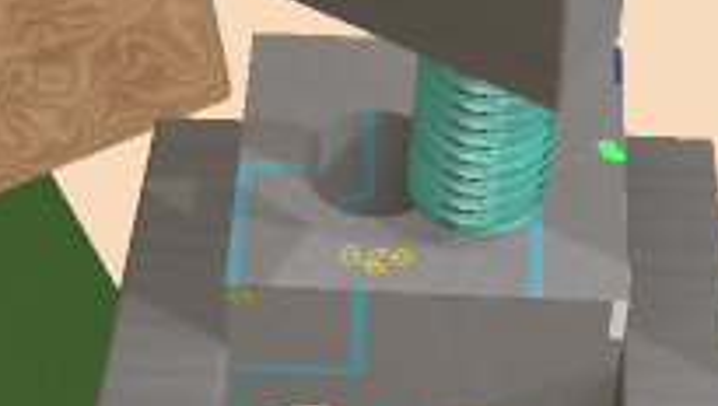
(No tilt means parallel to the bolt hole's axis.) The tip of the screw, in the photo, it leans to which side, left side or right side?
left
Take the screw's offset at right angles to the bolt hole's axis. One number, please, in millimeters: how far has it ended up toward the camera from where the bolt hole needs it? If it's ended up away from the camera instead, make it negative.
+3.4 mm
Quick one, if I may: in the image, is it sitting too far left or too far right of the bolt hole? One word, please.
right
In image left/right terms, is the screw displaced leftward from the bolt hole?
No
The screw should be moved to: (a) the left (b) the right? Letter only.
a
